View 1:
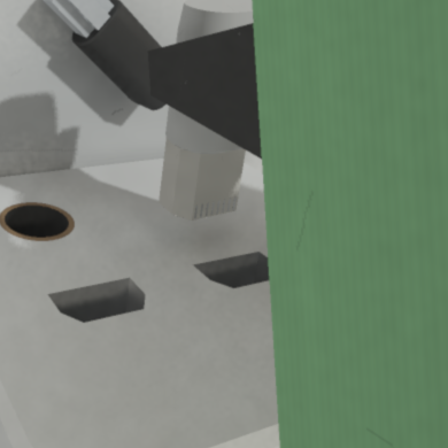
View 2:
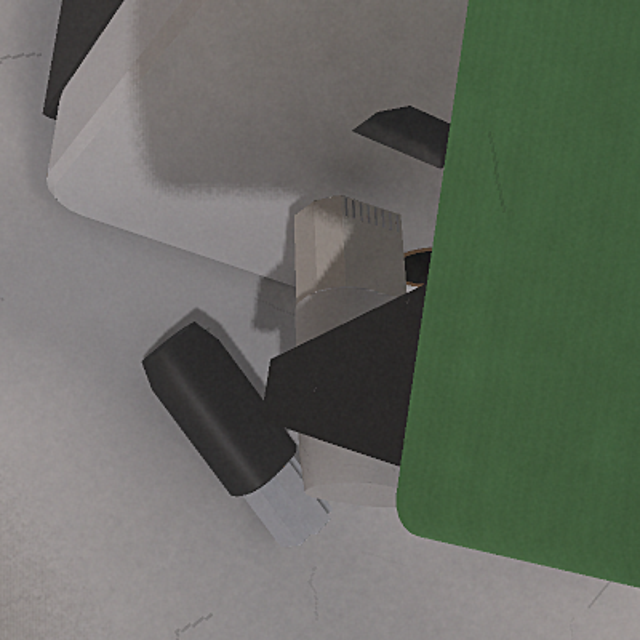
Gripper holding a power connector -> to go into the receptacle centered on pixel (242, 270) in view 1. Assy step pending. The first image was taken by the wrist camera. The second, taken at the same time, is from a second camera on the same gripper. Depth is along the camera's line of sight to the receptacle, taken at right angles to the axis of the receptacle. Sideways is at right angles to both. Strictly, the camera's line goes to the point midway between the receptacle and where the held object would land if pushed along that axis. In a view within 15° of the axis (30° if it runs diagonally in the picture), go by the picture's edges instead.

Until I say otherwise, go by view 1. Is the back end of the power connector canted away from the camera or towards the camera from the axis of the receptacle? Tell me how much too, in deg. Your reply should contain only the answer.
5° towards
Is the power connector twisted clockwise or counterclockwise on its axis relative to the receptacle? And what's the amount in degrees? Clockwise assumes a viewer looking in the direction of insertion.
0°
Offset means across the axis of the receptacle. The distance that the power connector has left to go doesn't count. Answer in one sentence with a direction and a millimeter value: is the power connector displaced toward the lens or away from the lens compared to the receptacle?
It is displaced 10.9 mm away from the lens.
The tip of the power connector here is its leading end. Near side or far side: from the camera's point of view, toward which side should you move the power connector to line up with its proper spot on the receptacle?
Near side
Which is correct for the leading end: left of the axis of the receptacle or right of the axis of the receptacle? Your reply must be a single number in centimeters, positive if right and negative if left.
-1.06
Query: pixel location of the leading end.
(201, 206)
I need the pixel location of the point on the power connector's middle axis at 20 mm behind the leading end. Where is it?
(212, 130)
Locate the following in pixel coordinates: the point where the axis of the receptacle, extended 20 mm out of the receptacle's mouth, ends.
(255, 186)
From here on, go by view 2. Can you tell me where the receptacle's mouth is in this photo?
(419, 135)
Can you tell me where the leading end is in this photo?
(353, 216)
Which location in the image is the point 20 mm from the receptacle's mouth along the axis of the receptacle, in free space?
(418, 247)
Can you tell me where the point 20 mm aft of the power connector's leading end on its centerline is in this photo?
(359, 320)
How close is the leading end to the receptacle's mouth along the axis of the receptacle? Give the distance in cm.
0.76 cm
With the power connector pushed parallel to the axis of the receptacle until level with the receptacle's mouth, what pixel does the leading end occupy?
(354, 178)
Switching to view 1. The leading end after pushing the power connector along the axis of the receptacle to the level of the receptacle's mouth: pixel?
(197, 234)
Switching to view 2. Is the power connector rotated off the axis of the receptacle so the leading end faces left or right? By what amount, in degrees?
5° left
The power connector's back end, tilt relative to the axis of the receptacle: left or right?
Right
